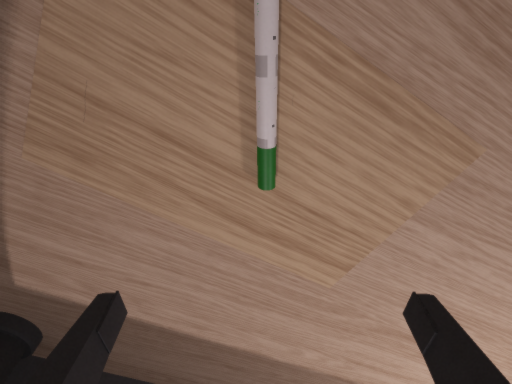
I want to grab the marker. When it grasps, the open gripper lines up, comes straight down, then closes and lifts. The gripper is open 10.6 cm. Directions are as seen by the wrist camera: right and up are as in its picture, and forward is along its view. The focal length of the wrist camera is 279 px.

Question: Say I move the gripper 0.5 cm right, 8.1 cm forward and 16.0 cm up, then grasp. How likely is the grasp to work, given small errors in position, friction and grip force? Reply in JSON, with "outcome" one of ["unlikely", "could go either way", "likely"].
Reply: {"outcome": "likely"}

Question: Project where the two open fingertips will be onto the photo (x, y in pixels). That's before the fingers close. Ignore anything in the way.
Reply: (189, 14) and (348, 13)

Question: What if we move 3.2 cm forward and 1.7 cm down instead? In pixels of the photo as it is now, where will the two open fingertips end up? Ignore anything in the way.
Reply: (154, 311) and (371, 311)

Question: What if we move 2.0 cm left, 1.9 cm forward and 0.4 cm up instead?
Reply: (98, 274) and (337, 275)

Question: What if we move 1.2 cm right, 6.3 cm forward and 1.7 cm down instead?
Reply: (192, 289) and (369, 289)

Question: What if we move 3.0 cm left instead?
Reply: (44, 301) and (327, 302)

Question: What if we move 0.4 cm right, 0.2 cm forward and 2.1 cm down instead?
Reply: (136, 355) and (415, 356)
